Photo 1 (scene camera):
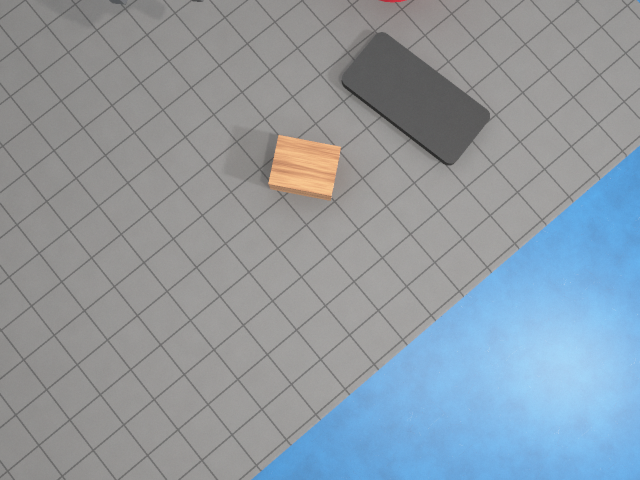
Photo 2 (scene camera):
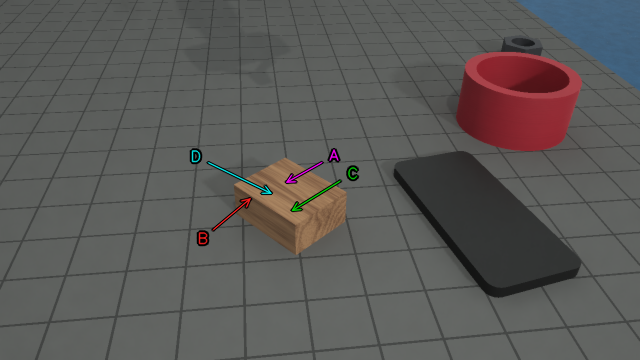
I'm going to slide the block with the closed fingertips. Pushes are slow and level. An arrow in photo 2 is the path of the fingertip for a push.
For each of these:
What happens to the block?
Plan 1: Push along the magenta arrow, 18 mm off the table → It slides, and turns counterclockwise by about 20° (seen from above).
